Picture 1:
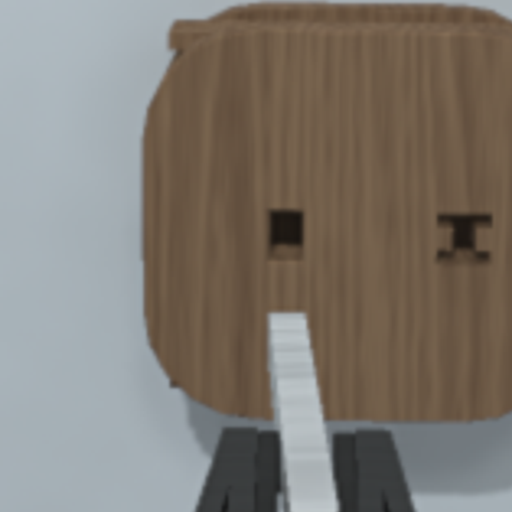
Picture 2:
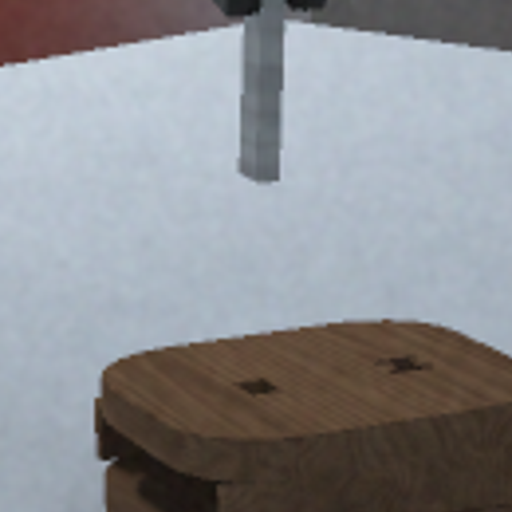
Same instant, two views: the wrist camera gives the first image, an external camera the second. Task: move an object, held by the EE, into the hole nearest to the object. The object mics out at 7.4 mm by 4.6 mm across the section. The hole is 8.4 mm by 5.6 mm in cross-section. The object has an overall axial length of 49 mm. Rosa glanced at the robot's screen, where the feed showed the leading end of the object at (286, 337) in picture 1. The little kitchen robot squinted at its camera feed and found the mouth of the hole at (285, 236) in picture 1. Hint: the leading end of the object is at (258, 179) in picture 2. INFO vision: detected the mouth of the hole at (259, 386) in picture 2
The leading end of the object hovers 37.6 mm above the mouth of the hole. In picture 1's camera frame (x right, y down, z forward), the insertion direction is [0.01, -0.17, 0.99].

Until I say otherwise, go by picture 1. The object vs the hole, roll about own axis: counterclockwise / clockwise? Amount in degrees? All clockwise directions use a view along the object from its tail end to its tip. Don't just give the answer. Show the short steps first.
Across its tip, its midline runs from (273, 338) to (300, 337)
Matched to the hole, that would run from (273, 338) to (300, 337)
So it's rolled about 0°
Answer: 0°
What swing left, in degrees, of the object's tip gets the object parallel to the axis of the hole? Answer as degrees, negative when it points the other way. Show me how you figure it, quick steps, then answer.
Tip at (286, 337)
30 mm back along its center line: (301, 448)
If it were straight, that would be at (280, 453)
The difference has a component of 20.2 px right
At about 9.1 px/mm, that's 20.2 / 9.1 = 2.2 mm
Its tail end leans asin(2.2 / 30) = 4° that way, so its tip points left
Answer: -4
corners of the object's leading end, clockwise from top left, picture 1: (273, 315), (300, 314), (300, 360), (272, 360)
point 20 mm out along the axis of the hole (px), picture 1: (282, 284)
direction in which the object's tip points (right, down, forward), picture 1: [-0.07, -0.15, 0.99]
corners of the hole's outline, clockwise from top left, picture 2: (235, 383), (264, 378), (283, 390), (254, 394)
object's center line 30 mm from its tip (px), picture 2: (264, 8)
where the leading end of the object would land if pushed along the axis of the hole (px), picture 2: (265, 386)
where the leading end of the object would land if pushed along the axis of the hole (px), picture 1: (291, 238)
